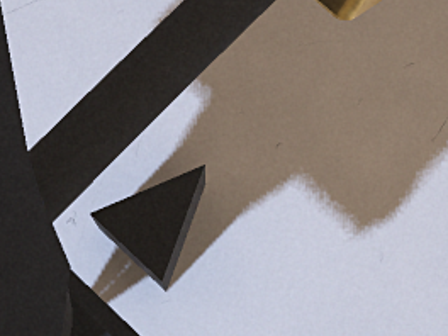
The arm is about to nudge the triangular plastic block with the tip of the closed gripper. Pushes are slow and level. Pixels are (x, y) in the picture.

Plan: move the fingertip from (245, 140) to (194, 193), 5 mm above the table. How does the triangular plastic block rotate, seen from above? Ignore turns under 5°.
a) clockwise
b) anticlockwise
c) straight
c
